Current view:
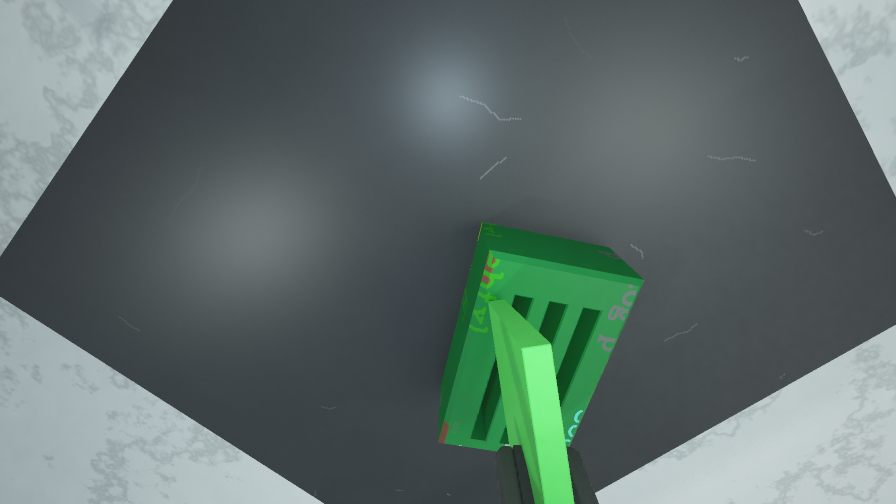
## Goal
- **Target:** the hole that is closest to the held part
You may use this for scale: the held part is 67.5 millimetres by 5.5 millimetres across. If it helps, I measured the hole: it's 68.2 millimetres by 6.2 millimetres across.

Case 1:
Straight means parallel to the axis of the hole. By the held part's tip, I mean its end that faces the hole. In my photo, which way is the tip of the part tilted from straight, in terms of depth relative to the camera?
Away from the camera

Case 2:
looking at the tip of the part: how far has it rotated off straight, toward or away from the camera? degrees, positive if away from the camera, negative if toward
+21°

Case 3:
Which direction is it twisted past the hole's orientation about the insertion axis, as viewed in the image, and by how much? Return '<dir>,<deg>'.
counterclockwise,20

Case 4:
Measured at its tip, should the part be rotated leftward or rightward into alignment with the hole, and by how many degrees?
Rightward, 4°

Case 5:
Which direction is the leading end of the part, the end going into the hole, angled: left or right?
left

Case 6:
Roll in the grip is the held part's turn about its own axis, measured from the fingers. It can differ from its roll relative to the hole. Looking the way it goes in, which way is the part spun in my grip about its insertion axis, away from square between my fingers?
Counterclockwise

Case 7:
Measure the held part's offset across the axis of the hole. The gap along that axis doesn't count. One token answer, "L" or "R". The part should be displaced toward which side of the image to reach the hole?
L

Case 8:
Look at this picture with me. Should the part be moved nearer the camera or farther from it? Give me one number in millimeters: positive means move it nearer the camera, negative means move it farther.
-0.9 mm

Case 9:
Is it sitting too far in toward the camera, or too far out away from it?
Too far in toward the camera
